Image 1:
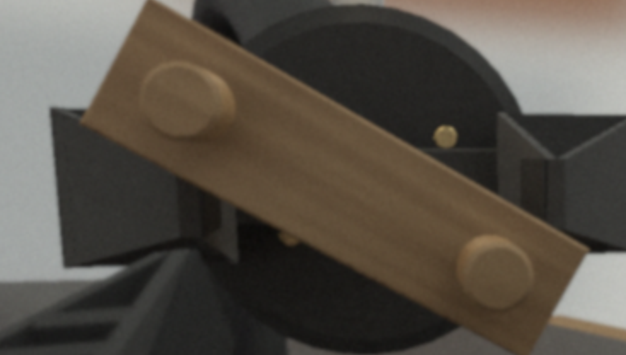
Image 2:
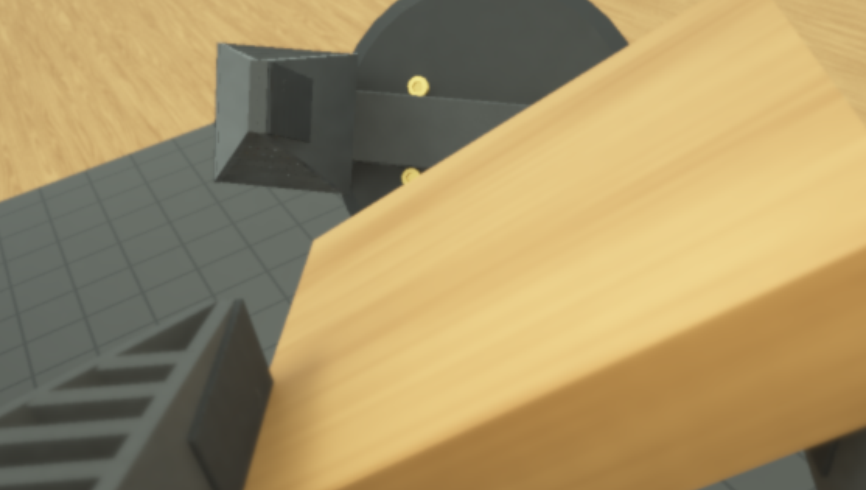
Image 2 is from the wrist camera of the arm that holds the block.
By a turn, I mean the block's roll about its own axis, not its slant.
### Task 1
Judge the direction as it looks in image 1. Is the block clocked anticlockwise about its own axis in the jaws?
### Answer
No
